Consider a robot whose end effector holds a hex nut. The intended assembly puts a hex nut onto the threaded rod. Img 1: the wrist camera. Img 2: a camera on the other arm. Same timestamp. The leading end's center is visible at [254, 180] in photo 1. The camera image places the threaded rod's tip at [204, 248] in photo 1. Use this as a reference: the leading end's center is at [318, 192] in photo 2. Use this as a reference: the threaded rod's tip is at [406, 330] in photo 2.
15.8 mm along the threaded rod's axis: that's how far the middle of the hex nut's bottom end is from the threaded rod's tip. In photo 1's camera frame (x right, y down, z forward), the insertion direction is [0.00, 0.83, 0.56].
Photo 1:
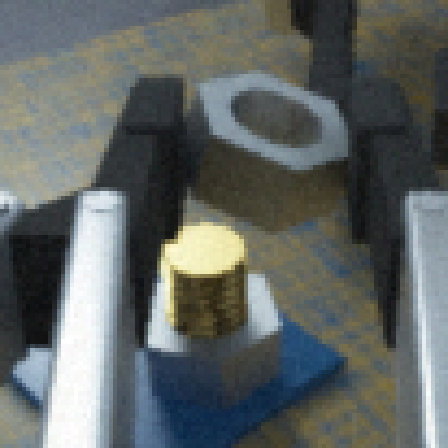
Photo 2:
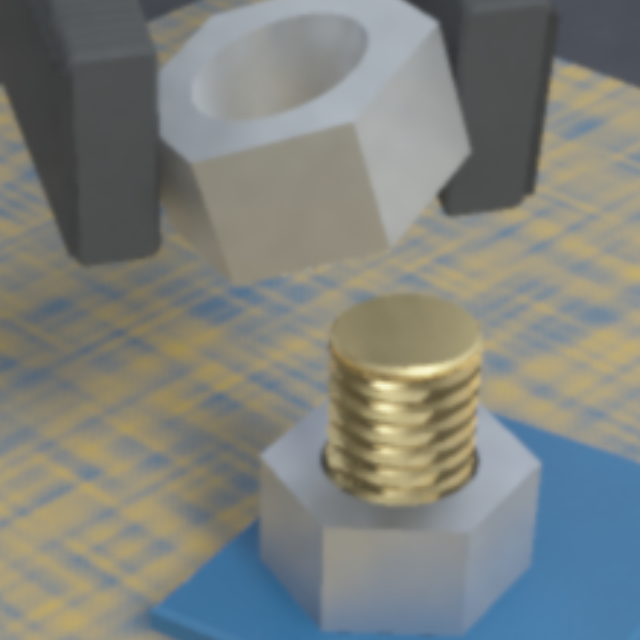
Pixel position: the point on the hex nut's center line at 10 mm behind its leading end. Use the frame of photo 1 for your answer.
[270, 134]
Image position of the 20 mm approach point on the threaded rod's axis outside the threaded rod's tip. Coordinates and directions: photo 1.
[200, 158]
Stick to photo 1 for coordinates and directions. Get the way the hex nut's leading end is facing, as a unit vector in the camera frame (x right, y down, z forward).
[-0.29, 0.80, 0.53]
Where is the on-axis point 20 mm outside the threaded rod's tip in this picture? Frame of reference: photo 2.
[415, 142]
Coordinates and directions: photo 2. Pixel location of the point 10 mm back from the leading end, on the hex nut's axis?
[289, 100]
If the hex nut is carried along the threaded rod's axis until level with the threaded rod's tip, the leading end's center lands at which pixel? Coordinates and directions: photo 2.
[315, 339]
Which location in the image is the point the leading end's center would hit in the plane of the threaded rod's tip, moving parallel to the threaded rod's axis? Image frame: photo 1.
[254, 251]
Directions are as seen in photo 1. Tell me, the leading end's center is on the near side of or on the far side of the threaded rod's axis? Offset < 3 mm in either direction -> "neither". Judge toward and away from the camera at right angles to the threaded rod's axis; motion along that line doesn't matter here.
neither
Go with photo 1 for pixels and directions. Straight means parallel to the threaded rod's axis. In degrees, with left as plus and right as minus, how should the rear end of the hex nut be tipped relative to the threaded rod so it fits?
+17°
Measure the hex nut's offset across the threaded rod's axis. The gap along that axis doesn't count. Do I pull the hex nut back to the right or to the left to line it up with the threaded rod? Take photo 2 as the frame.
right
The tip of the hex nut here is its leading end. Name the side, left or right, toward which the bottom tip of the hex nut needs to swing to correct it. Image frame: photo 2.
left
